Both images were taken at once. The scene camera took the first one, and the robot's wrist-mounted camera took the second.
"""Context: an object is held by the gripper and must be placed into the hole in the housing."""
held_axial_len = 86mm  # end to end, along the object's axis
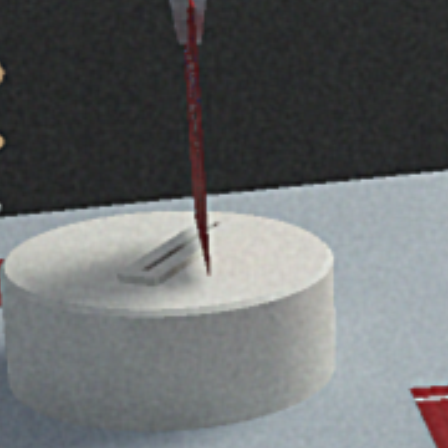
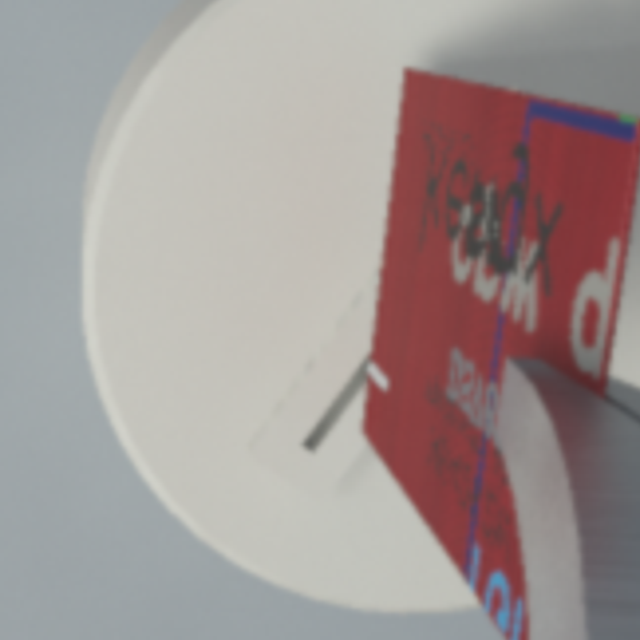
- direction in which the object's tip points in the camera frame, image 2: [-0.10, -0.21, 0.97]
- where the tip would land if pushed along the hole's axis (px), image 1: (202, 250)
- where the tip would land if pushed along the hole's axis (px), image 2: (382, 251)
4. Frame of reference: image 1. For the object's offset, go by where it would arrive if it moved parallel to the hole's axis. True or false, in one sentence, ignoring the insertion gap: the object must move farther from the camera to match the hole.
True, it must move farther from the camera.
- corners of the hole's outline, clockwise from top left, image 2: (523, 143), (536, 152), (313, 453), (300, 445)
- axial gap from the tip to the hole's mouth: 1.6 mm
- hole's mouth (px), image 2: (416, 302)
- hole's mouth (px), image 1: (182, 245)
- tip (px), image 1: (202, 246)
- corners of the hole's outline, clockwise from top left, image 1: (141, 270), (214, 222), (220, 222), (148, 270)
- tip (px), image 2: (384, 254)
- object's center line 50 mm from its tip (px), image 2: (482, 331)
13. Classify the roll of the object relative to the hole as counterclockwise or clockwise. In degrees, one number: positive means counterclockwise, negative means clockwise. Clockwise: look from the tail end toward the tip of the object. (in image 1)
29
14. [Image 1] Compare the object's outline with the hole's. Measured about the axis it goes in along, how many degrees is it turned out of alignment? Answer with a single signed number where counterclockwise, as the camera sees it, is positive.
+29 degrees
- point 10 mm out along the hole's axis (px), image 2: (431, 320)
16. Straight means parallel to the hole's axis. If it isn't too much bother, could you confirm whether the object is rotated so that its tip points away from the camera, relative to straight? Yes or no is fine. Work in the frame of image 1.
Yes
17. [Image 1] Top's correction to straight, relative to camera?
3° away from the camera.
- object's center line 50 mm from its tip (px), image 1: (193, 99)
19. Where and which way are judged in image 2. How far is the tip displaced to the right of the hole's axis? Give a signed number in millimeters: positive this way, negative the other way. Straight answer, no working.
-5.3
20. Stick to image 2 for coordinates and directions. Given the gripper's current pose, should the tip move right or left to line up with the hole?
right
